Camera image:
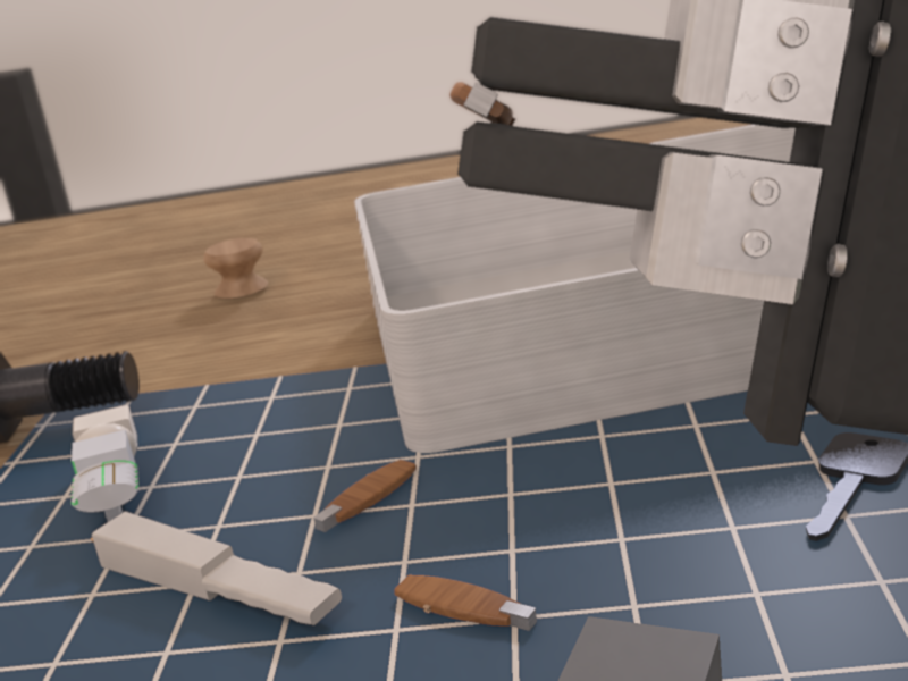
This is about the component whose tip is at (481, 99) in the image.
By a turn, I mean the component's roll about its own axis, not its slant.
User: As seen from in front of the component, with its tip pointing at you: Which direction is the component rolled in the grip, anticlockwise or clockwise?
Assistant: clockwise

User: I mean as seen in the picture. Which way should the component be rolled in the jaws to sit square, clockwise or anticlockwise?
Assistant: anticlockwise

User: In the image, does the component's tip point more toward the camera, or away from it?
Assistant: toward

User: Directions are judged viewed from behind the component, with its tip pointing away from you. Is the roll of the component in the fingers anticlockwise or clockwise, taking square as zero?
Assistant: anticlockwise

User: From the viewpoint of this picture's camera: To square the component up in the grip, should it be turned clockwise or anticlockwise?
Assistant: anticlockwise
